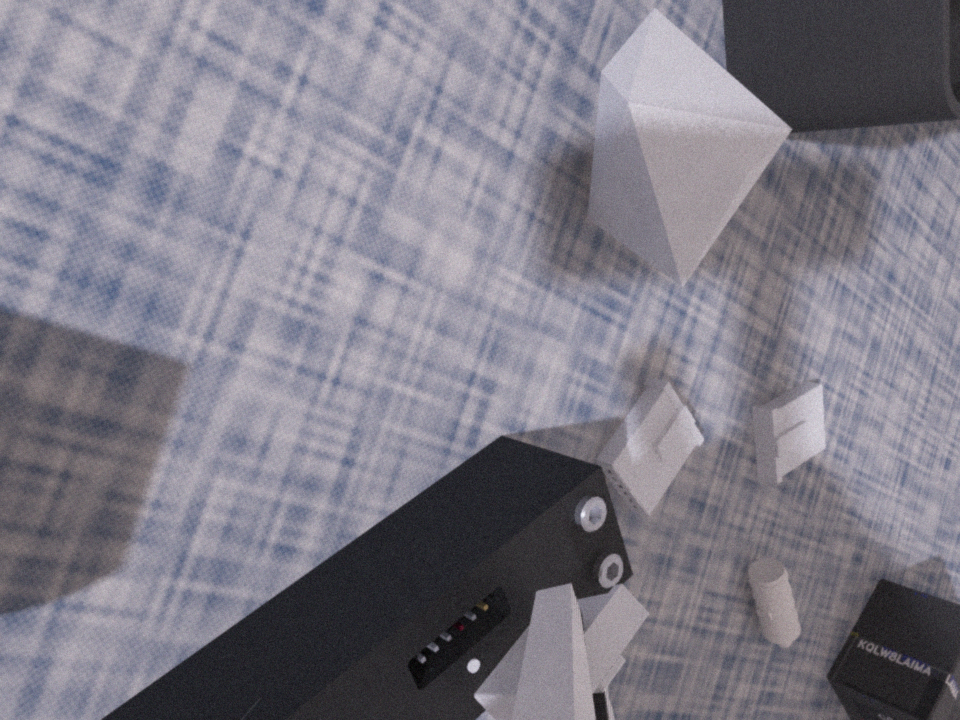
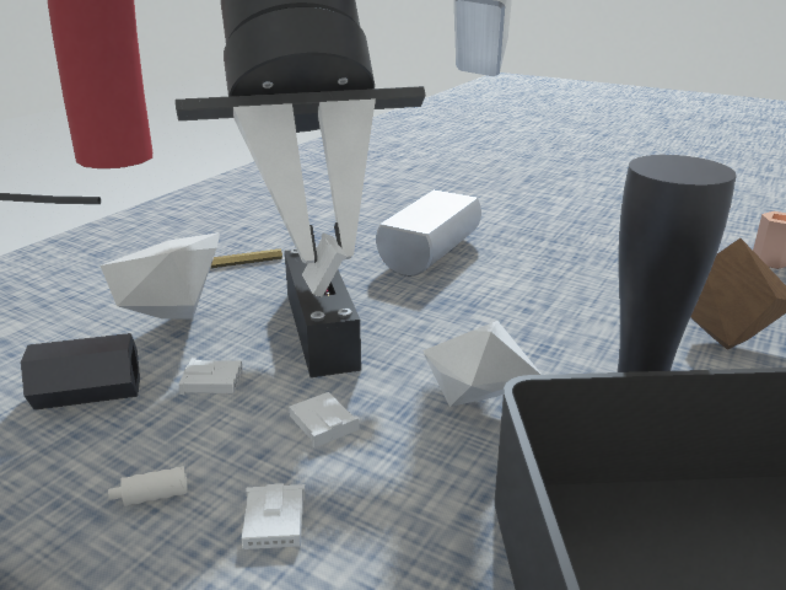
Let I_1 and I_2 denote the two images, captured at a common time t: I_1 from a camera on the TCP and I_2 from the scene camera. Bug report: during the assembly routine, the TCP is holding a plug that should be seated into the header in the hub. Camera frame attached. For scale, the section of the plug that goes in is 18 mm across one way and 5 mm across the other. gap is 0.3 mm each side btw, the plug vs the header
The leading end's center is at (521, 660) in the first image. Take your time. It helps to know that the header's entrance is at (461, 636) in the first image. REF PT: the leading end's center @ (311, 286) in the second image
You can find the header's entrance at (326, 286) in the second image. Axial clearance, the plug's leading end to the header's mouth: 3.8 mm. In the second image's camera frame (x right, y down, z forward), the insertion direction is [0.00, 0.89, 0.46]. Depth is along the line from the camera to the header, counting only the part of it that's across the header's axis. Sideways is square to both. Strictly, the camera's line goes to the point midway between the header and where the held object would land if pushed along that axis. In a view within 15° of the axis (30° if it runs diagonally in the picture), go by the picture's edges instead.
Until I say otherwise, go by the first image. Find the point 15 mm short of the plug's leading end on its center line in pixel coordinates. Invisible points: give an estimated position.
(568, 656)

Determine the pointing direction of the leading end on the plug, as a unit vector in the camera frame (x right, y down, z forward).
[-0.39, 0.34, 0.86]

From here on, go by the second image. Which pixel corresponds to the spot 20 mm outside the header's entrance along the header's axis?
(324, 246)

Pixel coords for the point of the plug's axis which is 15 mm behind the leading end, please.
(327, 258)

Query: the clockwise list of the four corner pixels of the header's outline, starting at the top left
(317, 278), (329, 277), (336, 294), (324, 295)

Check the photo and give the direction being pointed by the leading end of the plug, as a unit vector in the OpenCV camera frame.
[-0.49, 0.82, 0.29]

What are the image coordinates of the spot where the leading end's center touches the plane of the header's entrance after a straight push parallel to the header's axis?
(312, 293)

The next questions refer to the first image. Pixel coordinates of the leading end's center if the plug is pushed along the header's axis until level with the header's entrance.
(504, 650)

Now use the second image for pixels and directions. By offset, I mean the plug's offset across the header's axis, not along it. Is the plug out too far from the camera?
No

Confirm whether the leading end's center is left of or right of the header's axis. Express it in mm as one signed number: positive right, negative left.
-6.9

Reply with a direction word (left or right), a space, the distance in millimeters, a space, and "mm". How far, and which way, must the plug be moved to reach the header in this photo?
right 6.9 mm

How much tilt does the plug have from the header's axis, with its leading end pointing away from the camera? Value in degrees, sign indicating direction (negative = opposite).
-3.9

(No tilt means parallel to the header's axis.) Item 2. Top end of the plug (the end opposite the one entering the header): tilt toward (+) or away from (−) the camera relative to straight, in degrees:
-3.9°

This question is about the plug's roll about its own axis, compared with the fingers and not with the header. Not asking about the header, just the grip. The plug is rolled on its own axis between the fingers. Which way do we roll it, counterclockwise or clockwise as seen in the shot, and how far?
Clockwise, 8.9°

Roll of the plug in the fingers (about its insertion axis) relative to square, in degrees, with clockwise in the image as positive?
-8.9°

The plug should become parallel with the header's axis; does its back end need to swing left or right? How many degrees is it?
30.3 deg left

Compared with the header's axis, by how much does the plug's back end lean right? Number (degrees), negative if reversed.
+30.3

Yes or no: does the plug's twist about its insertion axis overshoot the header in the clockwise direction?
No

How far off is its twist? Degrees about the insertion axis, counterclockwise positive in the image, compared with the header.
+9.1

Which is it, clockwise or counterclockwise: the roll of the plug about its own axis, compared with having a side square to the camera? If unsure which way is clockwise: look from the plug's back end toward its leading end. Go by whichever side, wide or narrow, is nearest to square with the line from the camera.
Counterclockwise
